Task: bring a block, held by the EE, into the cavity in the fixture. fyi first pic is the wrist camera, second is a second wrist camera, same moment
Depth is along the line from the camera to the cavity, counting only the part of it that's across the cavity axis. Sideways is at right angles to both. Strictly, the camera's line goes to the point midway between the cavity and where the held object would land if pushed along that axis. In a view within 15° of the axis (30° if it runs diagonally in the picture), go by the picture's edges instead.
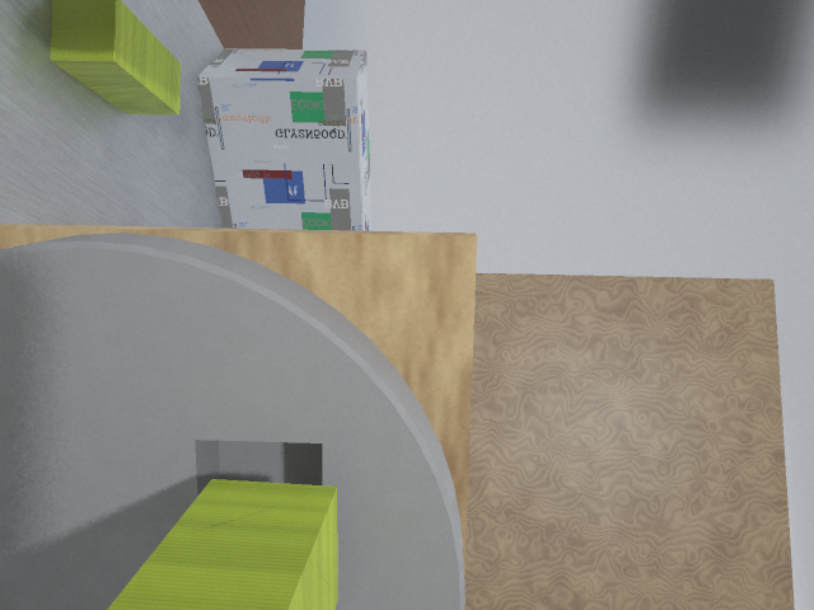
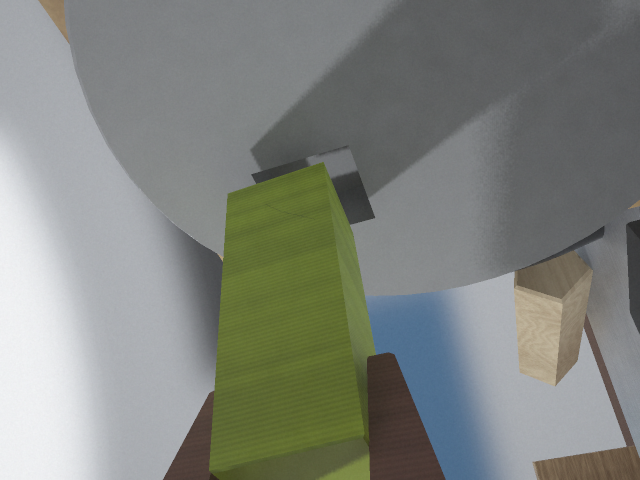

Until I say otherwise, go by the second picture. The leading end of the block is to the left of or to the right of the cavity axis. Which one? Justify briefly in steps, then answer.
Tip at (293, 213), cavity at (315, 197)
Gap along the axis ≈ 5.4 mm
Pushed straight in, it lands at (293, 192)
Its miss has a component of 22.6 px to the left
Scale that way ≈ 5.8 px/mm
Offset = 22.6 / 5.8 = 3.9 mm
Answer: Left
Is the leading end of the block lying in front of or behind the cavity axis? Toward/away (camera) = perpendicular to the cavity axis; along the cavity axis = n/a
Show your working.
The second picture: tip at (293, 213), cavity at (315, 197)
The first picture: tip at (275, 539), cavity at (260, 500)
Let g be the gap along the axis, d the offset away from the second picture's camera, and s the offset to the right in the second picture
s ≈ -3.9 mm
In the second picture it looks 2.5 mm out along the axis: 0.65 g + 0.76 d + 0.02 s = 2.5
In the first picture it looks 3.4 mm out along the axis: 0.51 g - 0.85 d + 0.1 s = 3.4
Solving: g = 5.4 mm, d = -1.2 mm
Answer: In front
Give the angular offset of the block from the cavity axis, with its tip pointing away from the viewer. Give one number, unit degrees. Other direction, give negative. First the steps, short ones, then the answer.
If it were straight, the block would be seen about 42° from end-on
It's seen about 41° from end-on
Its rear end leans 42 - 41 = 1° toward the viewer, so its tip points away from the viewer
Answer: 1
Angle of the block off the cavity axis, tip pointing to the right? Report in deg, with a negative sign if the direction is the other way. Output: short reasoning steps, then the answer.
Tip at (293, 213)
30 mm back along its center line: (304, 370)
If it were straight, that would be at (292, 374)
The difference has a component of 12.3 px to the right
At about 8.03 px/mm, that's 12.3 / 8.03 = 1.5 mm
Its rear end leans asin(1.5 / 30) = 3° that way, so its tip points to the left
Answer: -3
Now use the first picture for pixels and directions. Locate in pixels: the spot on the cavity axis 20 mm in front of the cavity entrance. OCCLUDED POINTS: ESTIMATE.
(214, 592)
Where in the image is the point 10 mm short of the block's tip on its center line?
(251, 587)
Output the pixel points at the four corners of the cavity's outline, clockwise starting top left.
(194, 439), (322, 443), (323, 559), (200, 555)
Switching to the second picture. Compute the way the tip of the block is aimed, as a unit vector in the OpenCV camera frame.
[-0.08, -0.69, 0.72]
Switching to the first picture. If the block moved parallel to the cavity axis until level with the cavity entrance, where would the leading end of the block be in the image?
(284, 518)
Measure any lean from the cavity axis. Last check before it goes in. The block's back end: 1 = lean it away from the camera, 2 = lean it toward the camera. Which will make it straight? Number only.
2
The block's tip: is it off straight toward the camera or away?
Toward, by 2°.
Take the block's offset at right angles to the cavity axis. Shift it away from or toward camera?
Toward
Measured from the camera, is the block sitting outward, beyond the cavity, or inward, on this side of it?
Outward
